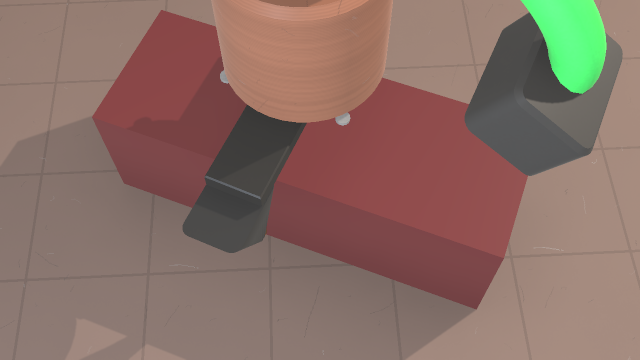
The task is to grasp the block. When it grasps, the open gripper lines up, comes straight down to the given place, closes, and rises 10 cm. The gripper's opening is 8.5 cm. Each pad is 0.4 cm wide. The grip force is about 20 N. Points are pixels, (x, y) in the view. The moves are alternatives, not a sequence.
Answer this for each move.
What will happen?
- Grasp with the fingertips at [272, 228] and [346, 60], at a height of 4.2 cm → It's held firmly, and lifts cleanly.
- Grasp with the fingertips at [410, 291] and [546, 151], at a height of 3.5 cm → It slips out as the fingers close.
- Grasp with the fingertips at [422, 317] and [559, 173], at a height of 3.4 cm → It slips out as the fingers close.
